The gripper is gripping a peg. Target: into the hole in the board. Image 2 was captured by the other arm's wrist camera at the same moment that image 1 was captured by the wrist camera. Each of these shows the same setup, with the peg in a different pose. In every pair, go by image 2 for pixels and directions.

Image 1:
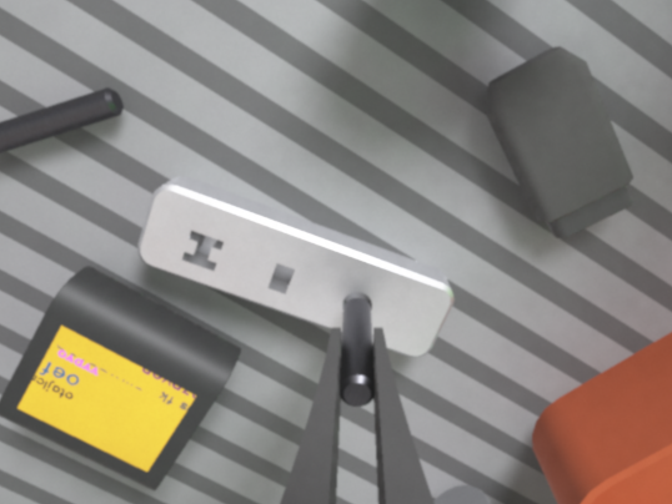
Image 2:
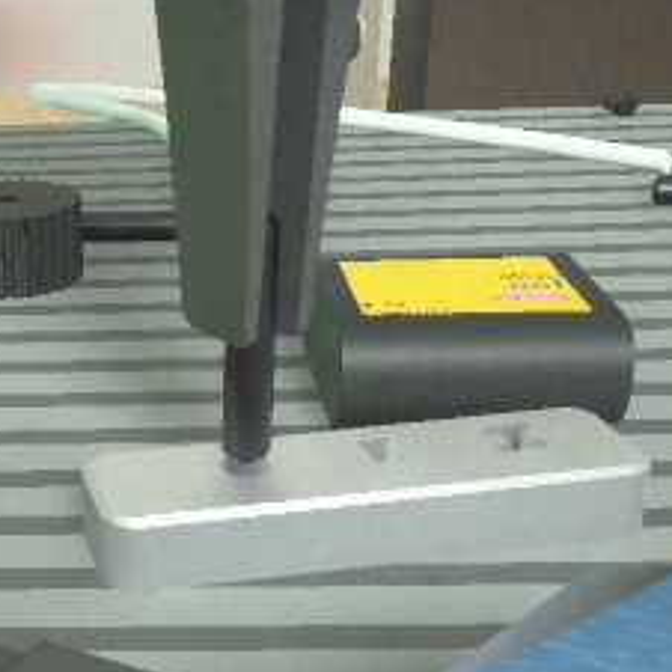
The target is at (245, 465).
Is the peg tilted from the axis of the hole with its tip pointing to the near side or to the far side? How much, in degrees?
0 deg
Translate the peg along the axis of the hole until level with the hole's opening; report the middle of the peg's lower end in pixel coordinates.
(245, 465)
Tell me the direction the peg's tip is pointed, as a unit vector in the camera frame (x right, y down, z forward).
[0.04, 0.90, 0.44]

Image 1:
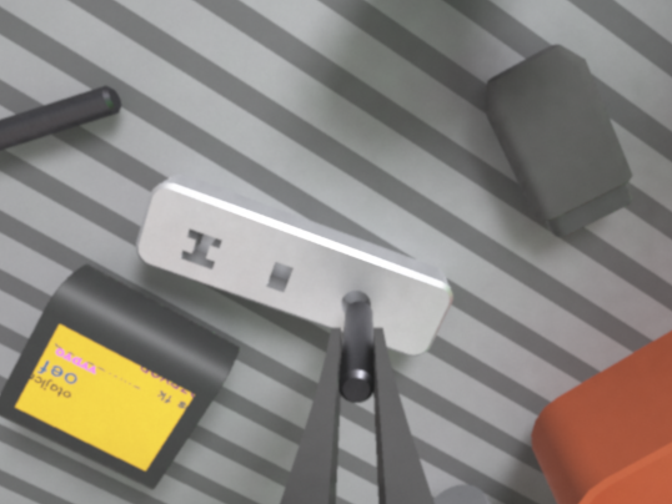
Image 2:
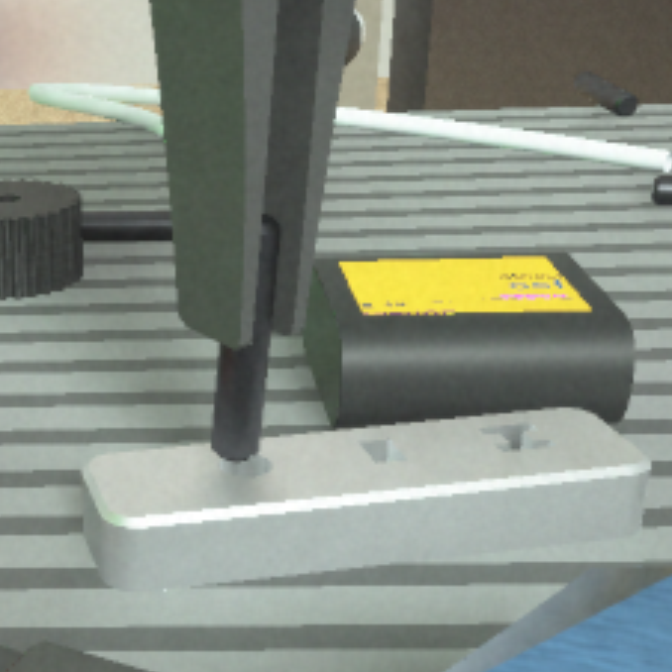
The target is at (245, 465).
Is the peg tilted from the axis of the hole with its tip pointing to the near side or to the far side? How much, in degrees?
2 deg to the far side
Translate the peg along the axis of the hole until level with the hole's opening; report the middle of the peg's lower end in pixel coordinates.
(234, 462)
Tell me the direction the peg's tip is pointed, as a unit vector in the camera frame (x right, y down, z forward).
[0.00, 0.88, 0.48]

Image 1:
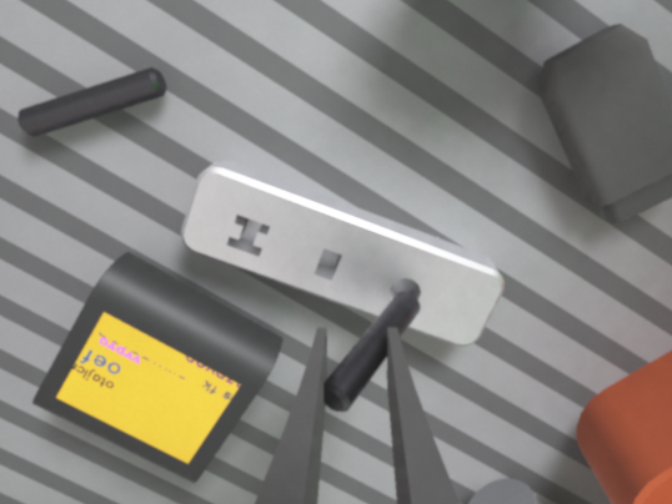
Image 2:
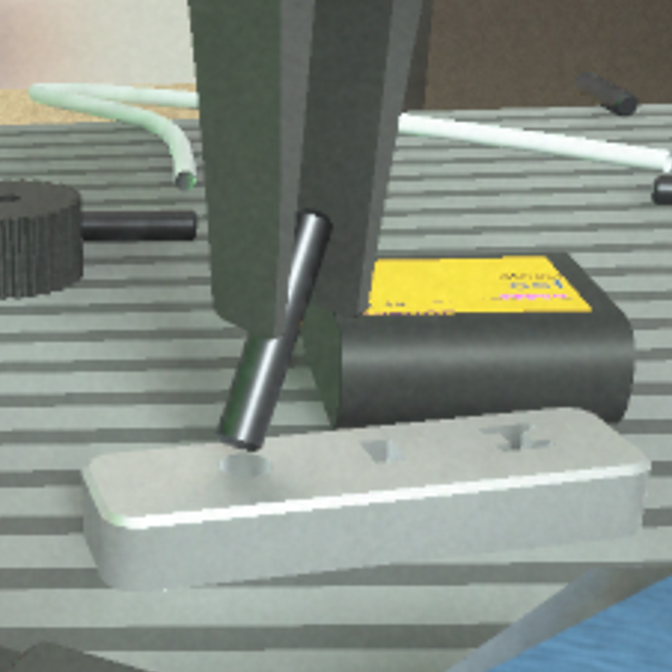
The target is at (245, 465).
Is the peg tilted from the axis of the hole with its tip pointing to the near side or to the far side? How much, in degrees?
29 deg to the near side
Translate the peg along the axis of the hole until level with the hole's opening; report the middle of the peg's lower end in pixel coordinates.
(236, 463)
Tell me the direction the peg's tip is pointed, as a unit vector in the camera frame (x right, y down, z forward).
[-0.30, 0.95, 0.01]

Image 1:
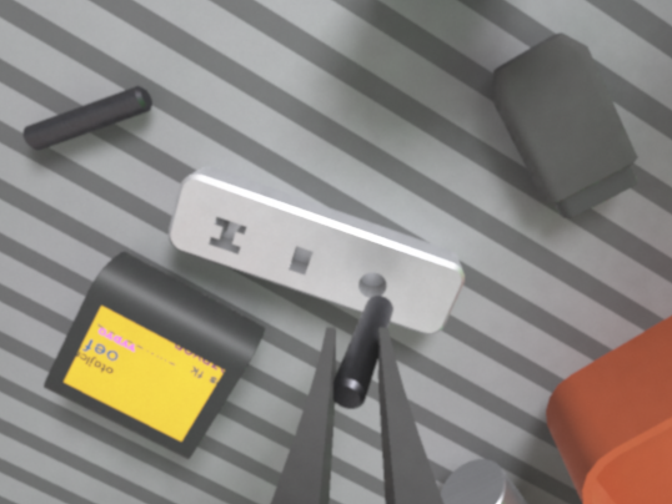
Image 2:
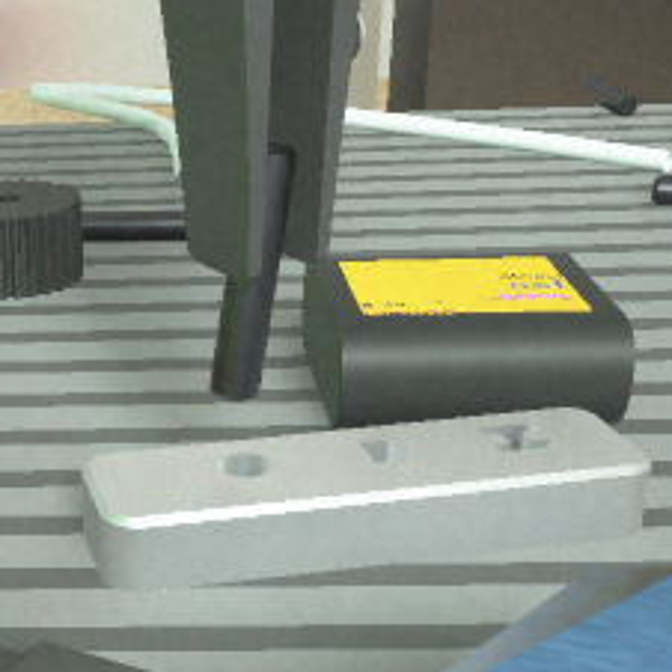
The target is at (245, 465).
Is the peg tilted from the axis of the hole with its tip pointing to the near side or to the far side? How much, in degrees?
8 deg to the near side
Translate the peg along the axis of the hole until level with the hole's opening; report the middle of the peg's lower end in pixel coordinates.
(230, 466)
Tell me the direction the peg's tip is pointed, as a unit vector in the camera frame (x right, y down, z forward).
[-0.09, 0.94, 0.33]

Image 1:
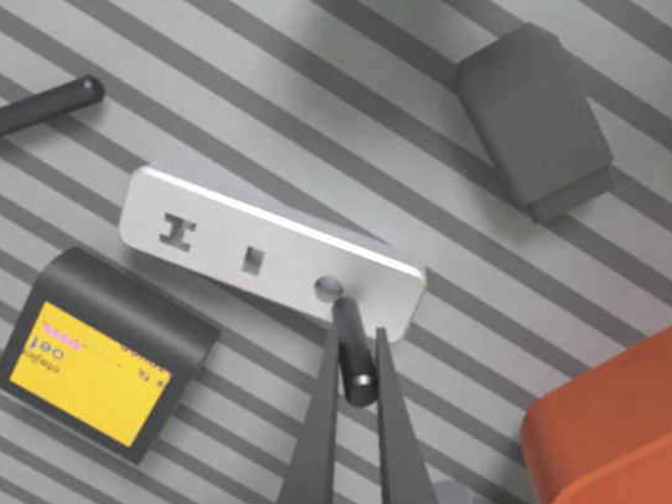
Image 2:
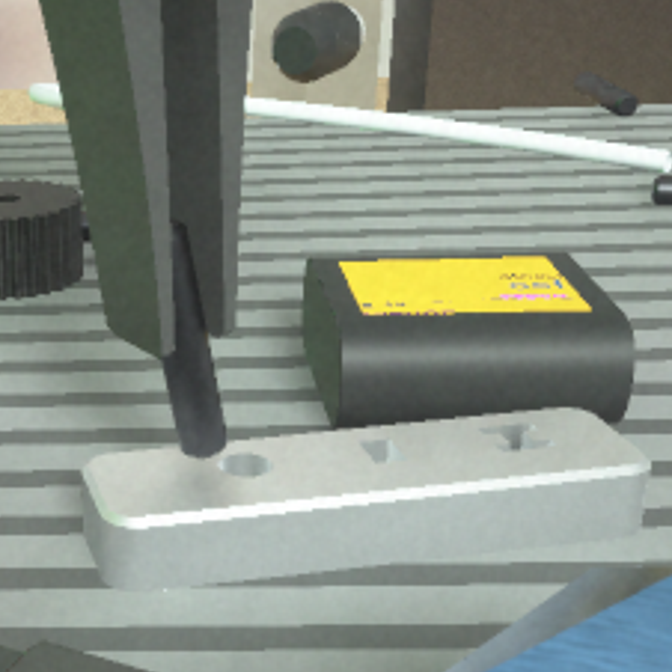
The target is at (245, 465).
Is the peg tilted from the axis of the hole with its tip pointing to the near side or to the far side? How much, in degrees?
7 deg to the far side
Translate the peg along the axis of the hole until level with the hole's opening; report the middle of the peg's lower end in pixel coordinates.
(204, 462)
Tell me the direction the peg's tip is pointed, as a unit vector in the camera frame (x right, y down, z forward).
[0.24, 0.83, 0.51]

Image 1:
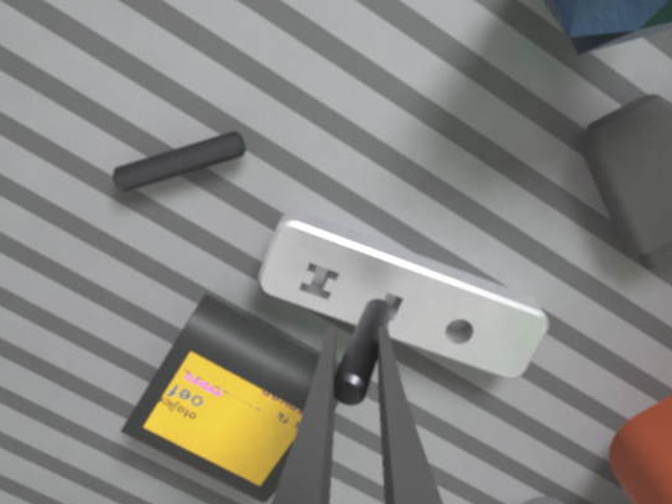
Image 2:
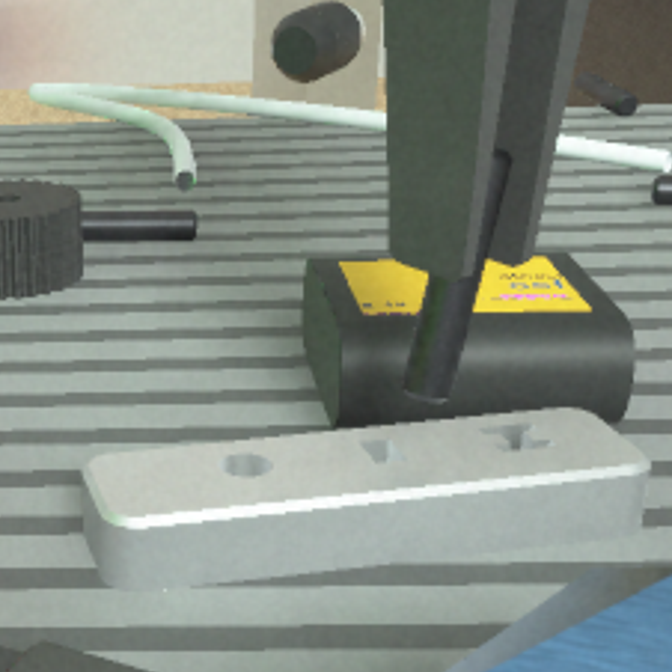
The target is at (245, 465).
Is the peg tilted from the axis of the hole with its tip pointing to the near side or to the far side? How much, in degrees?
8 deg to the near side
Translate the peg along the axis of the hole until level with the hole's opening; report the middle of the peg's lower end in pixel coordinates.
(419, 454)
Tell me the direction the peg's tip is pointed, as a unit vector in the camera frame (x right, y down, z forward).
[-0.14, 0.93, 0.35]
